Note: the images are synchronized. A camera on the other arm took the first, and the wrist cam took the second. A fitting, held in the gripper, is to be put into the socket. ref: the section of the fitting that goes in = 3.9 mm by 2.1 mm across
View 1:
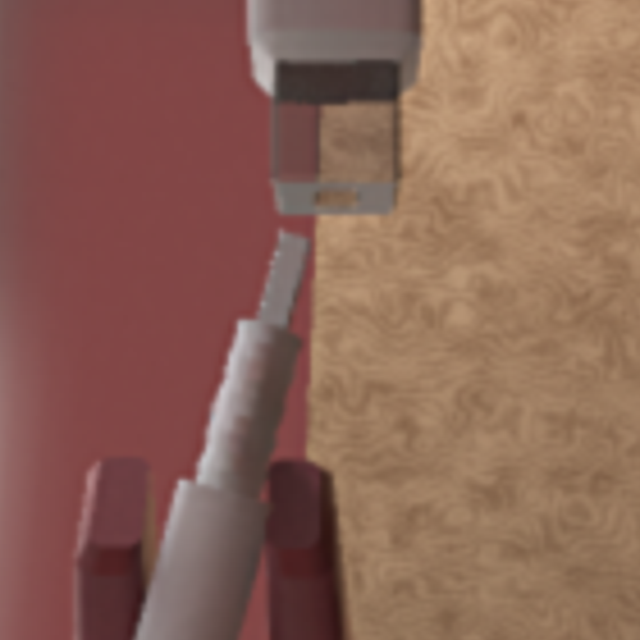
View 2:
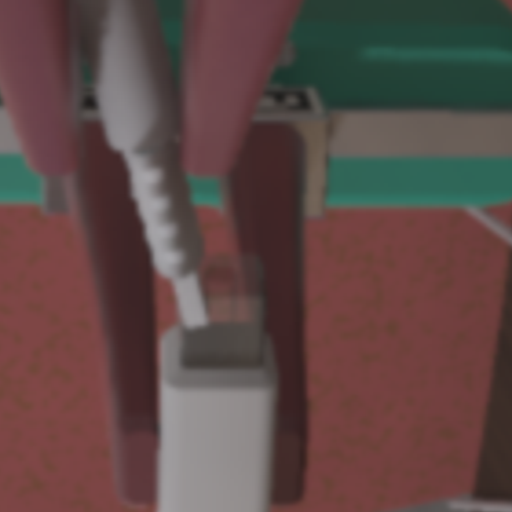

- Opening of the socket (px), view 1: (336, 199)
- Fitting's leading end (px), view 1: (296, 239)
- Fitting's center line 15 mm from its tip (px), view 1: (239, 447)
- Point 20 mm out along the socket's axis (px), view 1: (337, 511)
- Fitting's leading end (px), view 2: (196, 315)
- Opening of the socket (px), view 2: (221, 272)
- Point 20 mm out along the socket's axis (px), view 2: (228, 71)
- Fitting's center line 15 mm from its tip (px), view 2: (156, 165)
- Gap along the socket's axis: 0.5 mm
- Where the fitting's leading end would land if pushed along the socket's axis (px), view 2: (196, 320)
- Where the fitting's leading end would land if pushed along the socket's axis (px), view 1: (296, 233)

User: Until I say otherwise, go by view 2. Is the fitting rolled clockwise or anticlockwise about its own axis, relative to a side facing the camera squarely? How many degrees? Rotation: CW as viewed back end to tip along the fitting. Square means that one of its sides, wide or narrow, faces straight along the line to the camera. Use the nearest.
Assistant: Can't tell exactly from this view: probably between 18° clockwise and 21° anticlockwise. I'd look again from closer, or from another side.

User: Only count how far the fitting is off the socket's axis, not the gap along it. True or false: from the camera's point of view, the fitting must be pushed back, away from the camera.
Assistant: True

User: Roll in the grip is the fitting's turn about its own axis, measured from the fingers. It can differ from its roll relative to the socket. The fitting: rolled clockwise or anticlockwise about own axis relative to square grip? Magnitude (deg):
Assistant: Unclear from this view: somewhere between 13° clockwise and 27° anticlockwise. A closer look or another angle would help.

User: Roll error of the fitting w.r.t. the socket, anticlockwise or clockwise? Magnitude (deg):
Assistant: Unclear from this view: somewhere between 11° clockwise and 28° anticlockwise. A closer look or another angle would help.

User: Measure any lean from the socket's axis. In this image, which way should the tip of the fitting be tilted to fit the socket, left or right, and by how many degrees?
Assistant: Left, 15 degrees

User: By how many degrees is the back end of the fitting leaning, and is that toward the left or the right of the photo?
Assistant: 15°, toward the left.

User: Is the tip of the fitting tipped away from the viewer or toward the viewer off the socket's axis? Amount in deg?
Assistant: 3° away

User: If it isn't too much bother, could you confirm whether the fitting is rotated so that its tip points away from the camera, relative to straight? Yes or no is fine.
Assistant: Yes
